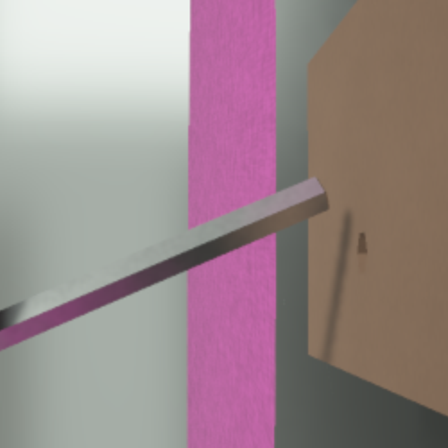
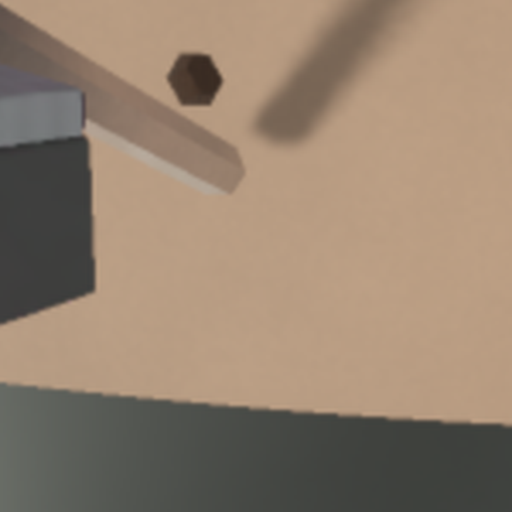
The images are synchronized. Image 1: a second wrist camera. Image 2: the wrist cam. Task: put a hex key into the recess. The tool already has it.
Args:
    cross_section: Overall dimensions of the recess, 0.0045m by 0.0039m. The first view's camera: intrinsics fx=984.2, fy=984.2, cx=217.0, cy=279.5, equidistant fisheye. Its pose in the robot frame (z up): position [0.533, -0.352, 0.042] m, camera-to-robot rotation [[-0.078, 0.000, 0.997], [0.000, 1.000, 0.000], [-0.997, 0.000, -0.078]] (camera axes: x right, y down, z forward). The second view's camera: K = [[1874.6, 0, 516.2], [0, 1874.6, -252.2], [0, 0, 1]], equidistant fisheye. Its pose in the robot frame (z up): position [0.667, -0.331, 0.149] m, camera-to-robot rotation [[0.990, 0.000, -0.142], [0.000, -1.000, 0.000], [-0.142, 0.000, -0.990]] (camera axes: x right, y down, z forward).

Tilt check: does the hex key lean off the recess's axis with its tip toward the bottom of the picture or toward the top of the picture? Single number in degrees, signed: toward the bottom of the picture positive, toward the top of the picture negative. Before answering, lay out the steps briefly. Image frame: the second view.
Tip at (221, 171)
30 mm back along its center line: (40, 69)
If it were straight, that would be at (65, 285)
The difference has a component of 203.9 px toward the top of the picture
At about 17.28 px/mm, that's 203.9 / 17.28 = 11.8 mm
Its tail end leans asin(11.8 / 30) = 23° that way, so its tip points toward the bottom of the picture
=> 23
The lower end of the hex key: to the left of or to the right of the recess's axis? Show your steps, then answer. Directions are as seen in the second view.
Tip at (221, 171), recess at (194, 79)
Gap along the axis ≈ 3.4 mm
Pushed straight in, it lands at (235, 161)
Its miss has a component of 38.7 px to the right
Scale that way ≈ 13.15 px/mm
Offset = 38.7 / 13.15 = 2.9 mm
=> right
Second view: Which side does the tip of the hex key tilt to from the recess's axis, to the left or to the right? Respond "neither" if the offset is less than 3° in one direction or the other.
right
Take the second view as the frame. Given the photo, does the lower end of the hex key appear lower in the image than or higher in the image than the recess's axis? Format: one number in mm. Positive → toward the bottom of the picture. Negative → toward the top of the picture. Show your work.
Tip at (221, 171), recess at (194, 79)
Gap along the axis ≈ 3.4 mm
Pushed straight in, it lands at (235, 161)
Its miss has a component of 79.7 px toward the bottom of the picture
Scale that way ≈ 13.46 px/mm
Offset = 79.7 / 13.46 = 5.9 mm
=> 5.9
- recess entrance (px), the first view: (362, 252)
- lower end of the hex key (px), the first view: (321, 193)
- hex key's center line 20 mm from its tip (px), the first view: (133, 273)
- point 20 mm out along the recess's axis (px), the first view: (151, 252)
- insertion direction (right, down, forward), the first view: [1.00, 0.00, 0.08]
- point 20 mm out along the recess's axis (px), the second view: (97, 133)
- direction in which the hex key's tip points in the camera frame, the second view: [0.20, 0.39, 0.90]
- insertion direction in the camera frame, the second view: [0.14, 0.00, 0.99]
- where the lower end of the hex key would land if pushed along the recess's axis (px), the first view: (355, 193)
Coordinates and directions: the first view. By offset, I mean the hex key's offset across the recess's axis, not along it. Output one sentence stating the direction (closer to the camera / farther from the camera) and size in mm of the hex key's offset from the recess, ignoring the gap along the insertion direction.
The hex key is 3.3 mm farther from the camera.
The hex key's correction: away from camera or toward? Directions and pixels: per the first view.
Toward the camera.
